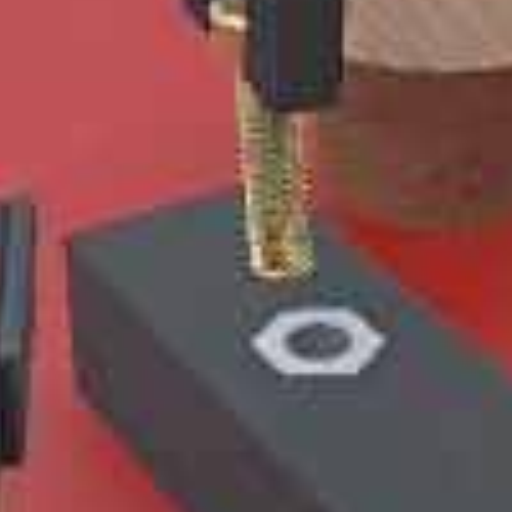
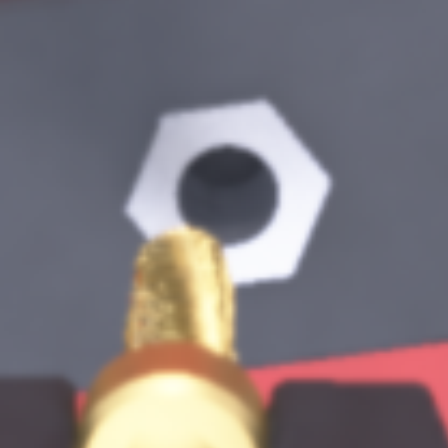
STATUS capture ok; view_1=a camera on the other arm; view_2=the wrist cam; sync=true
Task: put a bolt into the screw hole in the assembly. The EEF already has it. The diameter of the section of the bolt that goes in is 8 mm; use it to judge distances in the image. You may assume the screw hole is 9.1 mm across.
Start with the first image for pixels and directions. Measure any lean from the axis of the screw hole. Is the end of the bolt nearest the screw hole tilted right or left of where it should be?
right
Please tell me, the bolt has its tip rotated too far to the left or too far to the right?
Too far to the right.
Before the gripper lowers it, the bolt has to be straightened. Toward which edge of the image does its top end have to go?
Right
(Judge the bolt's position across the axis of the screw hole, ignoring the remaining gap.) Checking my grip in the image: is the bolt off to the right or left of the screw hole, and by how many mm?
Left, 4.8 mm
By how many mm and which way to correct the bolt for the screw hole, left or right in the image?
4.8 mm right
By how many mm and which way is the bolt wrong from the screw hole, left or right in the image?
4.8 mm left
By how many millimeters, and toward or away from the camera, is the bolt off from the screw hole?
2.1 mm away from the camera.
